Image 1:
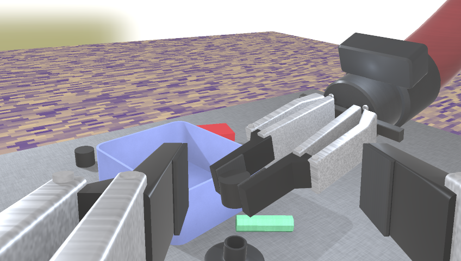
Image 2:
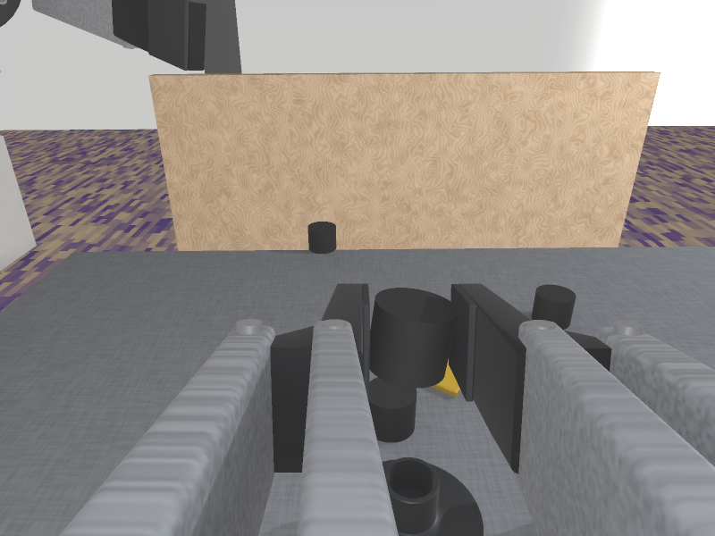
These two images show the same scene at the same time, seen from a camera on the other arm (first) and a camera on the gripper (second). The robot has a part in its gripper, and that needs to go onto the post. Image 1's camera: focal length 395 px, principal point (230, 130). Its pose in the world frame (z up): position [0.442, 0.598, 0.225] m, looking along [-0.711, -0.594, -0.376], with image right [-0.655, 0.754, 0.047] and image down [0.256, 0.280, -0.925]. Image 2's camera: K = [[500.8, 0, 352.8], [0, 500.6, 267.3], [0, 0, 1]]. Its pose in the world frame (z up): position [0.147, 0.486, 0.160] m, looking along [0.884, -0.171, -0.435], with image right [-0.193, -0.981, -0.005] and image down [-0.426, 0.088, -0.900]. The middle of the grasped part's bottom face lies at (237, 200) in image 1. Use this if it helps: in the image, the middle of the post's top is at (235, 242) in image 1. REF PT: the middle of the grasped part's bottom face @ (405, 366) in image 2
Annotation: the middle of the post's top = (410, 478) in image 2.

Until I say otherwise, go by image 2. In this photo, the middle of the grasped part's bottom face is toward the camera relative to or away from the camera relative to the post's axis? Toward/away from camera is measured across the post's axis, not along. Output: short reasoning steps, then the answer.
Image 2: leading end at (405, 366), post at (410, 478)
Image 1: leading end at (237, 200), post at (235, 242)
Let g be the gap along the axis, d the offset away from image 2's camera, and s the offset to the right in image 2
s ≈ -3.5 mm
In image 2 it looks 28.4 mm out along the axis: 0.67 g + 0.75 d + 0.01 s = 28.4
In image 1 it looks 28.1 mm out along the axis: 0.79 g - 0.33 d + 0.51 s = 28.1
Solving: g = 39.1 mm, d = 3.0 mm
Final answer: away
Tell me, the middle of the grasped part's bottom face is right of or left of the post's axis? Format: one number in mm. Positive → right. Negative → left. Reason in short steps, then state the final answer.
Leading end at (405, 366), post at (410, 478)
Gap along the axis ≈ 39.2 mm
Pushed straight on, it lands at (399, 469)
Its miss has a component of 11.5 px left
Scale that way ≈ 3.29 px/mm
Offset = 11.5 / 3.29 = 3.5 mm
Final answer: -3.5
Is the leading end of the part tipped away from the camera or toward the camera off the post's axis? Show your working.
Leading end at (405, 366)
10 mm back along its center line: (411, 333)
If it were straight, that would be at (406, 335)
The difference has a component of 2.5 px away from the camera
At about 2.06 px/mm, that's 2.5 / 2.06 = 1.2 mm
Its back end leans asin(1.2 / 10) = 7° that way, so its leading end points toward the camera
Final answer: toward
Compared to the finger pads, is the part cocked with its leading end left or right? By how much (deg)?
7° left
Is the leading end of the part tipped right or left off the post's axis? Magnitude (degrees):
7° left
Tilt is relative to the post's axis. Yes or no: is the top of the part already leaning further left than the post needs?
no
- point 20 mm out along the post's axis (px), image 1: (237, 219)
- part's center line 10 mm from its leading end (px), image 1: (235, 187)
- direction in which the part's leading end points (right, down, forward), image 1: [0.12, 0.93, 0.34]
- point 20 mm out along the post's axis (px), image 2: (414, 428)
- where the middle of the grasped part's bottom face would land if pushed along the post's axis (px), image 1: (234, 246)
